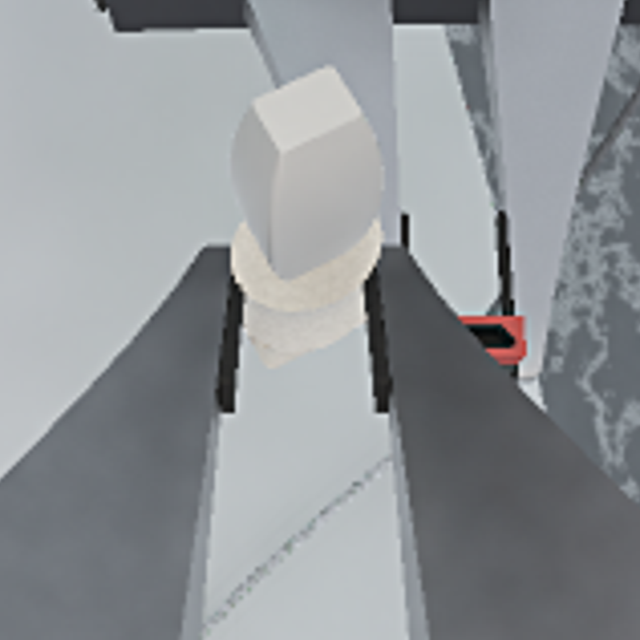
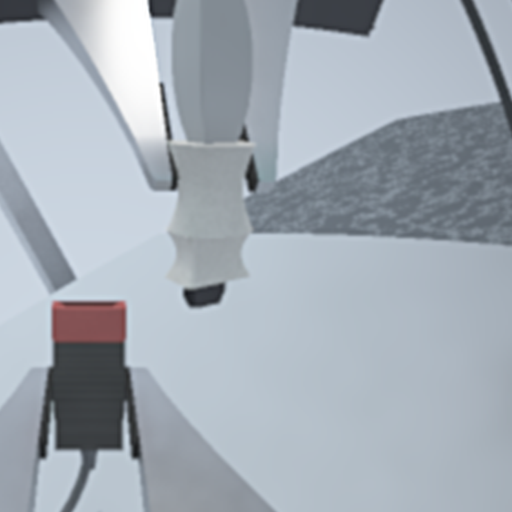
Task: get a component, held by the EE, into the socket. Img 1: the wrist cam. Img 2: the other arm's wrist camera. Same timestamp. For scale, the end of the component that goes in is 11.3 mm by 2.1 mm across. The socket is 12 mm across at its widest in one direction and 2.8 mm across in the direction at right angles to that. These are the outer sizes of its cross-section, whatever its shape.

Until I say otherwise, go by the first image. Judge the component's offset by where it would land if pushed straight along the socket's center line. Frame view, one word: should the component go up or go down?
down
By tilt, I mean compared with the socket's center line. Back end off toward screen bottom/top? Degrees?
Toward screen top, 5°
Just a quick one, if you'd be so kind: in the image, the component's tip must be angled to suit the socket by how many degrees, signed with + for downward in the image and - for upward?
-5°
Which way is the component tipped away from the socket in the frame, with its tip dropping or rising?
dropping
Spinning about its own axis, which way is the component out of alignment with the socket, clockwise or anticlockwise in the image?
It's out anticlockwise.
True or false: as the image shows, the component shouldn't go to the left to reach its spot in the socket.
True
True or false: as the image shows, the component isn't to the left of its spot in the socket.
False
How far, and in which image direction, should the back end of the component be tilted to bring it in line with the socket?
2° to the left
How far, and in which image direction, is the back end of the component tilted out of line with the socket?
2° to the right
